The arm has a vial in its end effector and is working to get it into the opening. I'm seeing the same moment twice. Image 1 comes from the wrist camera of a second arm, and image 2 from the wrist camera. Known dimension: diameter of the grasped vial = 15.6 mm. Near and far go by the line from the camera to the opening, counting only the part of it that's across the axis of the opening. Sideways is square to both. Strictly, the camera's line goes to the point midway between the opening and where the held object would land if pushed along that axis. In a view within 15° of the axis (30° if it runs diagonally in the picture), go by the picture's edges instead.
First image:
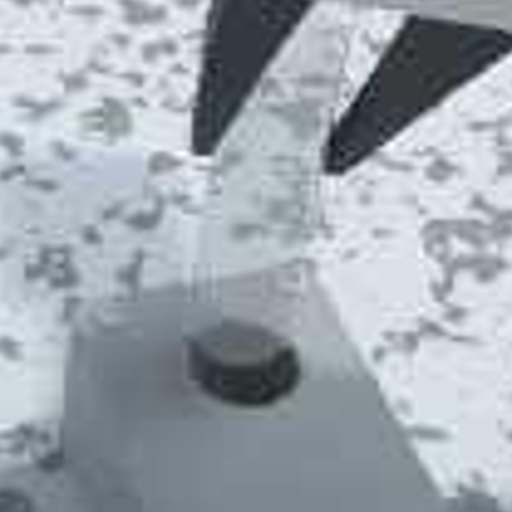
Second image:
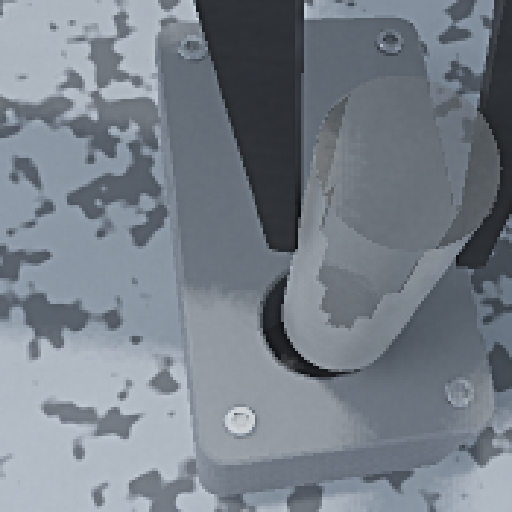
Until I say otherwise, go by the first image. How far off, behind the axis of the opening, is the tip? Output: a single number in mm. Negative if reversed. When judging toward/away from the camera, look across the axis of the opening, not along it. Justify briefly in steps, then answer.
The first image: tip at (236, 333), opening at (244, 361)
The second image: tip at (340, 315), opening at (322, 319)
Let g be the gap along the axis, d the offset away from the first image's camera, and s the offset to the right in the first image
s ≈ -2.0 mm
In the first image it looks 3.9 mm out along the axis: 0.69 g + 0.72 d = 3.9
In the second image it looks 1.4 mm out along the axis: 0.34 g - 0.94 d - 0.02 s = 1.4
Solving: g = 5.2 mm, d = 0.4 mm
Final answer: 0.4

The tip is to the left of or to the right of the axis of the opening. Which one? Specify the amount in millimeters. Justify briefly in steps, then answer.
Tip at (236, 333), opening at (244, 361)
Gap along the axis ≈ 5.2 mm
Pushed straight in, it lands at (232, 357)
Its miss has a component of 13.1 px to the left
Scale that way ≈ 6.69 px/mm
Offset = 13.1 / 6.69 = 2.0 mm
Final answer: 2.0 mm left

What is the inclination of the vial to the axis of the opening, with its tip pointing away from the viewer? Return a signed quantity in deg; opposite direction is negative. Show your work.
If it were straight, the vial would be seen about 45° from end-on
It's seen about 50° from end-on
Its rear end leans 50 - 45 = 5° away from the viewer, so its tip points toward the viewer
Final answer: -5
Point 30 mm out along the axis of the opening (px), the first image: (272, 213)
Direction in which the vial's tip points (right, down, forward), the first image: [-0.12, 0.86, 0.49]
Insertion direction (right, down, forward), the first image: [-0.10, 0.82, 0.57]
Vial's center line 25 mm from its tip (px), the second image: (364, 260)
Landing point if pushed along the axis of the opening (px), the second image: (334, 327)

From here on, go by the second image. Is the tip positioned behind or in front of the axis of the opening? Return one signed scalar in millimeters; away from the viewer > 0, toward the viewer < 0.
-0.3

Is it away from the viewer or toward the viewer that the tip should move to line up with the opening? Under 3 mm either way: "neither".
neither
